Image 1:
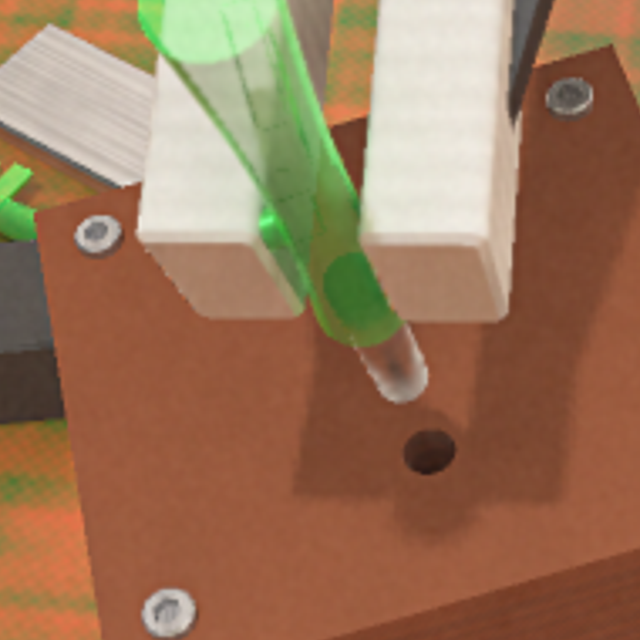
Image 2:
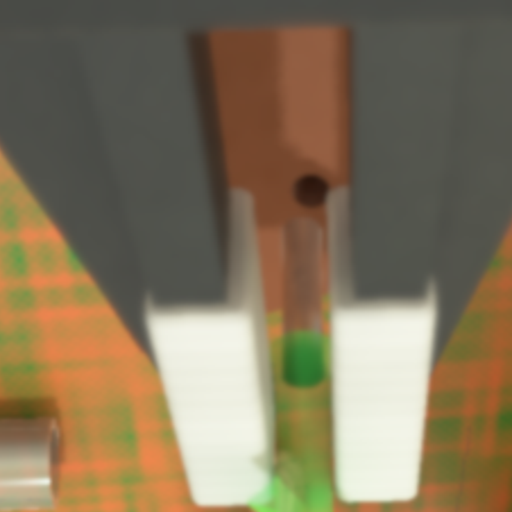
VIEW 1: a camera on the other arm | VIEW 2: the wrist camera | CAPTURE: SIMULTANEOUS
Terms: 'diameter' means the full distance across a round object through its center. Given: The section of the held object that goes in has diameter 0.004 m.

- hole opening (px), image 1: [429, 451]
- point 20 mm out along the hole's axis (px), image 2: [307, 305]
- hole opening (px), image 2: [311, 191]
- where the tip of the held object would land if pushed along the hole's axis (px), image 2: [303, 184]
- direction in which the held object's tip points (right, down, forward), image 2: [-0.03, -0.85, 0.53]

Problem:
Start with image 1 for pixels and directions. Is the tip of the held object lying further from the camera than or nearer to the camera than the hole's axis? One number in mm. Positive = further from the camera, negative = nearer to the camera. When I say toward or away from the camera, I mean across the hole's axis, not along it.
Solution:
1

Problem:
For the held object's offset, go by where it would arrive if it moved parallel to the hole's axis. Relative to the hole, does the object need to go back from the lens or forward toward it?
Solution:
Forward toward the lens, 1 mm.
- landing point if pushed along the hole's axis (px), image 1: [420, 441]

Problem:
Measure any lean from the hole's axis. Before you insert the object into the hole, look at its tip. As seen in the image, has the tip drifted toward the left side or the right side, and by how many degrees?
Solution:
The right side, 4 degrees

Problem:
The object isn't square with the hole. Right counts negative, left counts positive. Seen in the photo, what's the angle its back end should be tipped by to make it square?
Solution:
-4°
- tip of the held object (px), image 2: [301, 229]
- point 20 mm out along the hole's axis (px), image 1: [383, 291]
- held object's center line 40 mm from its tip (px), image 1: [263, 105]
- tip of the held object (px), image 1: [402, 377]
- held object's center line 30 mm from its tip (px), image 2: [304, 492]

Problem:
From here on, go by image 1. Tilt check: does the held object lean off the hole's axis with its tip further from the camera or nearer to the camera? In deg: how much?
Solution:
further, 15 degrees

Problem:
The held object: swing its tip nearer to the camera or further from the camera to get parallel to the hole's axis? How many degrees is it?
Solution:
nearer, 15 degrees
